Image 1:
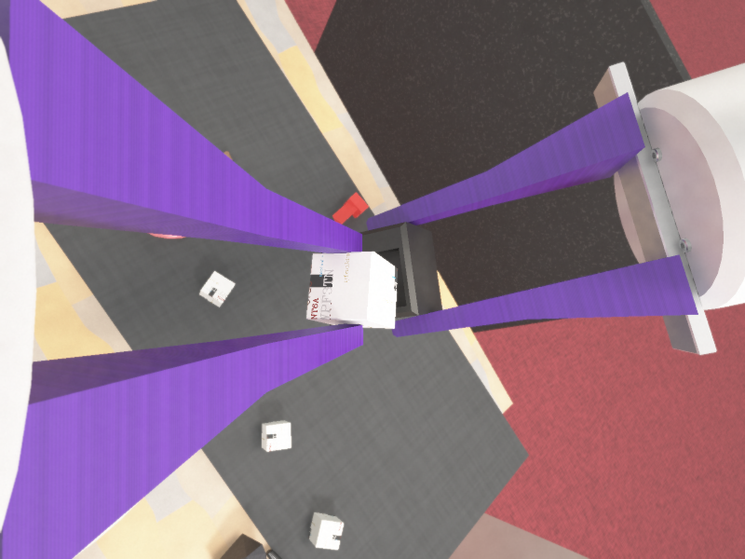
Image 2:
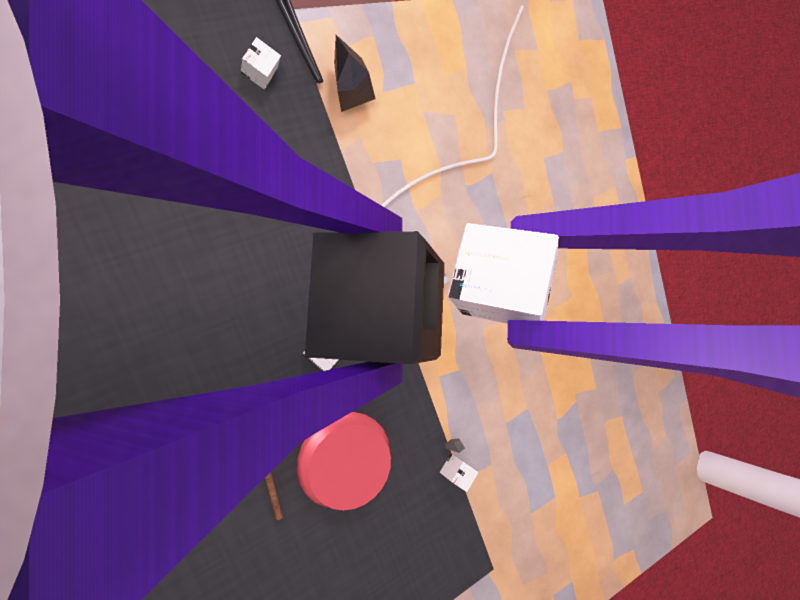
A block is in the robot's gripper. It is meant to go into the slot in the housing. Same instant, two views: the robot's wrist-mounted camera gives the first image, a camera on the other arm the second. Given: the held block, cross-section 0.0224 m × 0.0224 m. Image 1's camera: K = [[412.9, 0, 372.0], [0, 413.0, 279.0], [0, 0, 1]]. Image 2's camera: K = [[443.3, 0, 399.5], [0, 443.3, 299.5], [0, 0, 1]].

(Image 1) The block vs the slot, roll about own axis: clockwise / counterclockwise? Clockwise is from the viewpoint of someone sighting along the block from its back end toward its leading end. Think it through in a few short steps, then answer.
Across its leading end, its midline runs from (366,326) to (370,270)
Matched to the slot, that would run from (370,326) to (367,271)
So it's rolled about 8° clockwise
Final answer: Clockwise

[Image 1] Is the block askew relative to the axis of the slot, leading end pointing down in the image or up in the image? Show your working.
Leading end at (368,298)
20 mm back along its center line: (346,288)
If it were straight, that would be at (341,299)
The difference has a component of 11.0 px up in the image
At about 2.96 px/mm, that's 11.0 / 2.96 = 3.7 mm
Its back end leans asin(3.7 / 20) = 11° that way, so its leading end points down in the image
Final answer: Down

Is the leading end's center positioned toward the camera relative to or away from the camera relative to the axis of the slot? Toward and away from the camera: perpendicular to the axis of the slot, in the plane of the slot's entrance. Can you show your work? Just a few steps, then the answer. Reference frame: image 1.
Image 1: leading end at (368,298), slot at (376,281)
Image 2: leading end at (463,271), slot at (431,293)
Let g be the gap along the axis, d the offset away from image 1's camera, and s the offset downward in image 1
s ≈ 6.7 mm
In image 1 it looks 2.7 mm out along the axis: 0.44 g + 0.9 d - 0.04 s = 2.7
In image 2 it looks 9.5 mm out along the axis: 0.98 g + 0.17 d + 0.04 s = 9.5
Solving: g = 9.7 mm, d = -1.4 mm
Final answer: Toward

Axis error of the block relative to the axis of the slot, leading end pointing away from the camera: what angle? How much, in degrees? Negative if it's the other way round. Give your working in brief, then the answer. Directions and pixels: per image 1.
Leading end at (368,298)
20 mm back along its center line: (346,288)
If it were straight, that would be at (341,299)
The difference has a component of 3.7 px toward the camera
At about 2.55 px/mm, that's 3.7 / 2.55 = 1.5 mm
Its back end leans asin(1.5 / 20) = 4° that way, so its leading end points away from the camera
Final answer: 4

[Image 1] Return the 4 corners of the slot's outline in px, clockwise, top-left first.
(348,257), (398,247), (406,306), (355,312)

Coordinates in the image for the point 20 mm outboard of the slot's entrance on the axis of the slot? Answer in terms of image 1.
(352,280)

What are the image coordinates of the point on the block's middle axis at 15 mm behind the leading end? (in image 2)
(512,279)

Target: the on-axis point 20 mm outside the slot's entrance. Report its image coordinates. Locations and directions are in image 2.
(497,294)

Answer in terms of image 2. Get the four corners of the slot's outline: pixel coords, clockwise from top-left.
(426,248), (439,263), (436,331), (422,328)

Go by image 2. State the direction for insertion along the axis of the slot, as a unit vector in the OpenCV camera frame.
[-0.97, -0.03, 0.25]

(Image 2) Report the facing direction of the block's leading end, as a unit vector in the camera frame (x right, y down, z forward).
[-0.92, -0.19, 0.35]

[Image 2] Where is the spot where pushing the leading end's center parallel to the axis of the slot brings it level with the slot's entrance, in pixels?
(432,271)

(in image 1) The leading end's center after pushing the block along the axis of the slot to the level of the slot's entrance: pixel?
(379,297)

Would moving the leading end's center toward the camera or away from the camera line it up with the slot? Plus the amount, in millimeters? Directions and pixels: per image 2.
0.5 mm toward

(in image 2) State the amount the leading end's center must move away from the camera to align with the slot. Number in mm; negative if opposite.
-0.5
